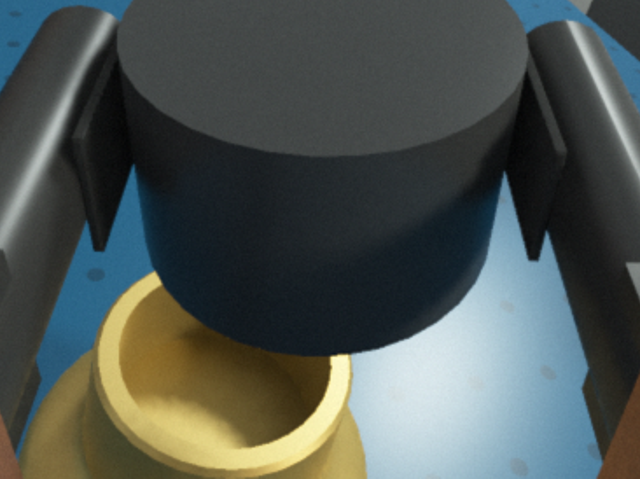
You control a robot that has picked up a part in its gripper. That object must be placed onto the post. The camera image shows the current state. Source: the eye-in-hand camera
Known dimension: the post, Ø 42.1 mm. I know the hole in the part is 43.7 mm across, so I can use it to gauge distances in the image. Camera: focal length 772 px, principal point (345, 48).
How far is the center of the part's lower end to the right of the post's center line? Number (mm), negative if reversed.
7.5
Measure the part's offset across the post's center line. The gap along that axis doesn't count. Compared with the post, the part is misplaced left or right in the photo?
Right
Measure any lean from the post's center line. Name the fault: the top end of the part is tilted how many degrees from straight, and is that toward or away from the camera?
6.4 degrees toward the camera
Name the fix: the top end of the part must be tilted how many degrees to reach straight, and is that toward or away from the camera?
6.4 degrees away from the camera
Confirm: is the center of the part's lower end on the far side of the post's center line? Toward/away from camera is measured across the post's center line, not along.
no
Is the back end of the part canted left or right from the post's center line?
left
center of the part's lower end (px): (319, 208)
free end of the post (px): (228, 349)
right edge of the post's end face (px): (348, 380)
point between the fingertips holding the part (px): (323, 59)
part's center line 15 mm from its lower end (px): (321, 122)
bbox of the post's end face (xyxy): [98, 257, 348, 467]
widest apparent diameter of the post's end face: 251 px
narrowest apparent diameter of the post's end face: 209 px
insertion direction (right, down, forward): [-0.24, 0.85, 0.46]
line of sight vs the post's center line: 40.0°
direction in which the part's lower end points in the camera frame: [-0.04, 0.83, 0.55]
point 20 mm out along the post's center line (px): (250, 259)
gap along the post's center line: 35.6 mm
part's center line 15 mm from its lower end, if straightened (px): (345, 119)
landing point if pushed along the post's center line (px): (269, 378)
